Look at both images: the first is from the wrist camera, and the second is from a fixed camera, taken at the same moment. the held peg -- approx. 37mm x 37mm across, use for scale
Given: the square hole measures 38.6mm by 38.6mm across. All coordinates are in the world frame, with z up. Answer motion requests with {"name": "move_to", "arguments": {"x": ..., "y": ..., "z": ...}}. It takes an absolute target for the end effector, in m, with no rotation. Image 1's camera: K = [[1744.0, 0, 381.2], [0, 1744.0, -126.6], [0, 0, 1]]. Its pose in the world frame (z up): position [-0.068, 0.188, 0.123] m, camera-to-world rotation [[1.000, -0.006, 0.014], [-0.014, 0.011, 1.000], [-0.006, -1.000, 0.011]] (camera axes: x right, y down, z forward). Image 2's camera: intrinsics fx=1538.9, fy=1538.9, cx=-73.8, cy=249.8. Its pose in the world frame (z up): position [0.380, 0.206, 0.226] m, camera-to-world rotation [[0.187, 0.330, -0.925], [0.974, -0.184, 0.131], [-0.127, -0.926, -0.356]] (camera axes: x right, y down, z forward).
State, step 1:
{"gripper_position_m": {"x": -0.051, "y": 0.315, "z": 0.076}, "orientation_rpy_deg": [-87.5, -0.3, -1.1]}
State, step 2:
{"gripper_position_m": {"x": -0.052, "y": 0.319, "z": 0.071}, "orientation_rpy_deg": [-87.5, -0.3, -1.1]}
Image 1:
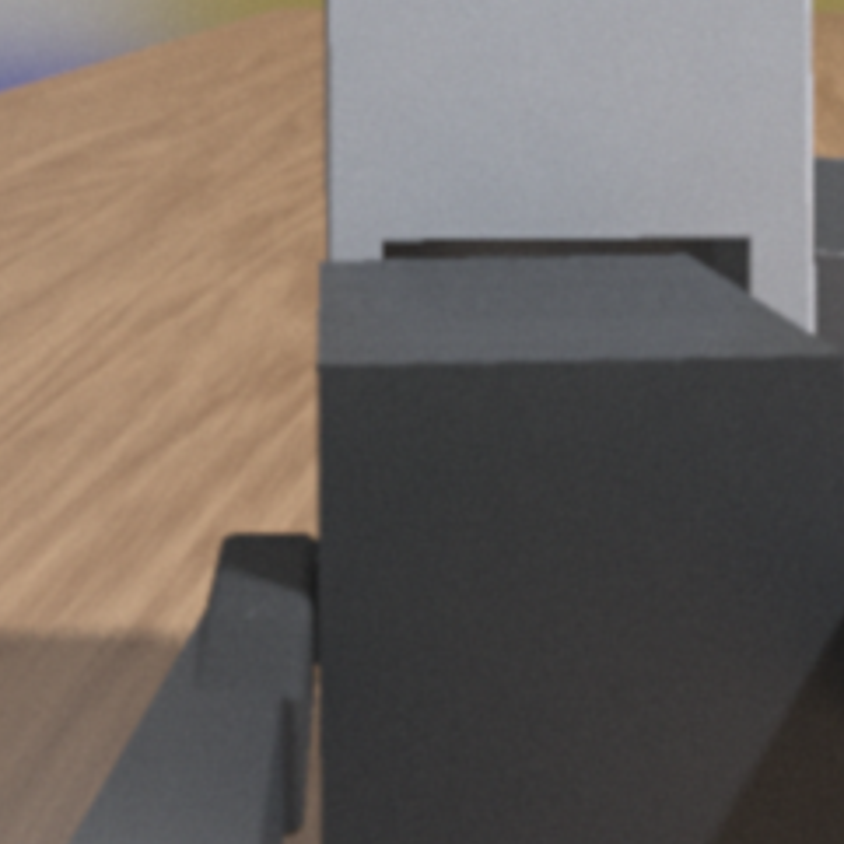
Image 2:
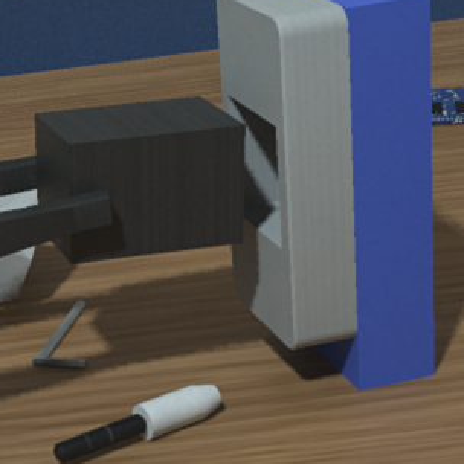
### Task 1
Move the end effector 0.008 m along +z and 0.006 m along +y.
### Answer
{"name": "move_to", "arguments": {"x": -0.052, "y": 0.325, "z": 0.079}}
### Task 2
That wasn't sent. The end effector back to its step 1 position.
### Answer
{"name": "move_to", "arguments": {"x": -0.051, "y": 0.315, "z": 0.076}}
